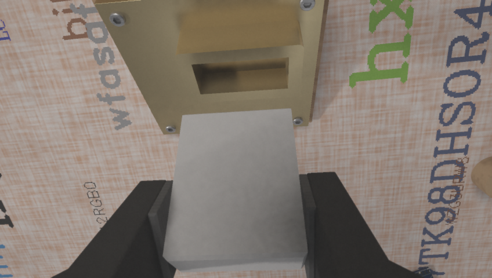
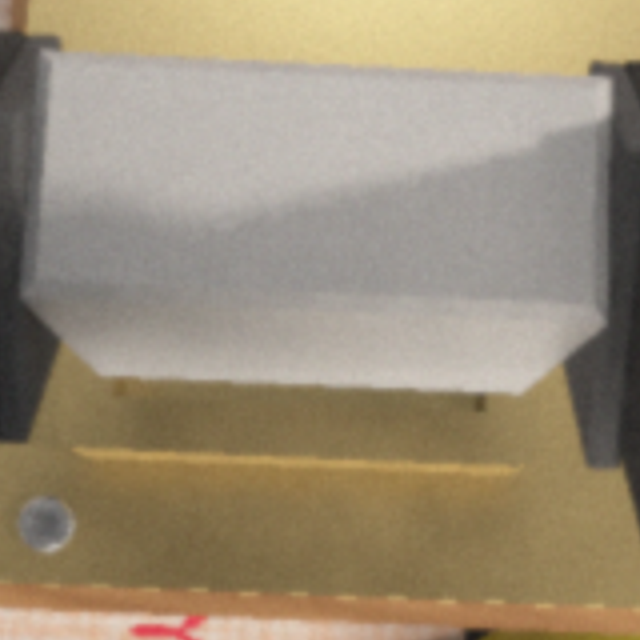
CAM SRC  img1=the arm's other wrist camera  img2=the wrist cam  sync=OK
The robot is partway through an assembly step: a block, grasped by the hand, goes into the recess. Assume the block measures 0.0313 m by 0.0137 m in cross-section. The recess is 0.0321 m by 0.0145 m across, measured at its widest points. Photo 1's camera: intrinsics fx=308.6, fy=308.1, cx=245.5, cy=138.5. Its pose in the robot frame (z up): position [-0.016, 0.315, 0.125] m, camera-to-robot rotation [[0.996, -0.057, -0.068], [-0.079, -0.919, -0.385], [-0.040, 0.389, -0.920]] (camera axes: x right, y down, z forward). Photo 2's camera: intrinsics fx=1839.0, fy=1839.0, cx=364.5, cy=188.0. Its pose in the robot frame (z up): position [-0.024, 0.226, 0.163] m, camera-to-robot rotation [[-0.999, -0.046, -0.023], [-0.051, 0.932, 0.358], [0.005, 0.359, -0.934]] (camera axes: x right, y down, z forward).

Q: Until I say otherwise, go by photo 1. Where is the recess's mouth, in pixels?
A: (241, 77)
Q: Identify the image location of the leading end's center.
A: (238, 123)
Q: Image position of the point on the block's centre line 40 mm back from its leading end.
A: (237, 260)
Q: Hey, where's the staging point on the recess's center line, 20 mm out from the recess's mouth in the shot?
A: (241, 122)
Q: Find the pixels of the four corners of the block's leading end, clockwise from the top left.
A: (186, 114), (287, 108), (286, 132), (195, 137)
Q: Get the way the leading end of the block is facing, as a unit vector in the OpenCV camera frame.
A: [-0.01, -0.83, 0.56]
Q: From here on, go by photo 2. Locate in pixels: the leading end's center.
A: (315, 295)
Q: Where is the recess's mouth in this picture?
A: (303, 319)
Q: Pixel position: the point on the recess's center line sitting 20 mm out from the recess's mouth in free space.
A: (303, 286)
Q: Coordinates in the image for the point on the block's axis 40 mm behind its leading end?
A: (320, 186)
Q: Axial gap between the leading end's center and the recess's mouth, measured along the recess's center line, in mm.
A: 21.0 mm
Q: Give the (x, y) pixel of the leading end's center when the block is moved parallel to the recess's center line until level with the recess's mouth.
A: (314, 329)
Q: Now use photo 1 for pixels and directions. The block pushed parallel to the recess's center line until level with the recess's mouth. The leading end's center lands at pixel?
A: (239, 75)
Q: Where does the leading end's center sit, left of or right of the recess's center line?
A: left
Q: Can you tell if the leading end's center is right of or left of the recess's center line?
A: left
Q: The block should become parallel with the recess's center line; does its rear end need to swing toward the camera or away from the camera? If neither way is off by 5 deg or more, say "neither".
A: neither
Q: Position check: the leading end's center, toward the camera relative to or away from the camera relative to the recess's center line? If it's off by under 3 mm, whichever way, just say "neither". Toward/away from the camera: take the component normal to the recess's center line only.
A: neither
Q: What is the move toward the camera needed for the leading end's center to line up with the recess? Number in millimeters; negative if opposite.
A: -0.7
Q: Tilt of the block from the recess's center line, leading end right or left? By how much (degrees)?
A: 0 deg
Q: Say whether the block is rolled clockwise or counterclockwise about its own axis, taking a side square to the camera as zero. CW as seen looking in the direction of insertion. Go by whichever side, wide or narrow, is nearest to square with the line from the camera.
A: counterclockwise
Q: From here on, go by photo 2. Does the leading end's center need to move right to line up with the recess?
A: no
